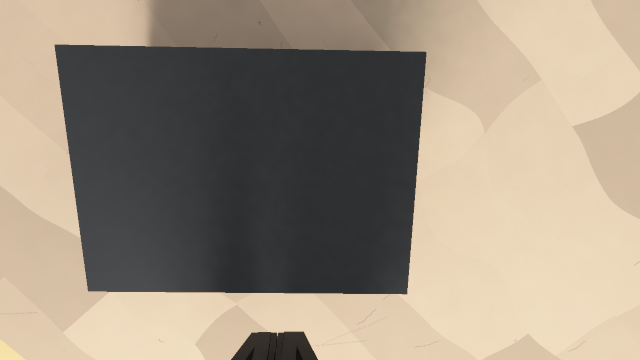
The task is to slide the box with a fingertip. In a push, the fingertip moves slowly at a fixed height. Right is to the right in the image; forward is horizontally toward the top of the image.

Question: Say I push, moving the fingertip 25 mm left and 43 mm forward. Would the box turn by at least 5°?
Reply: Yes

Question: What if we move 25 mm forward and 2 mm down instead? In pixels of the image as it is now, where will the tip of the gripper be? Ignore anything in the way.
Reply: [276, 258]
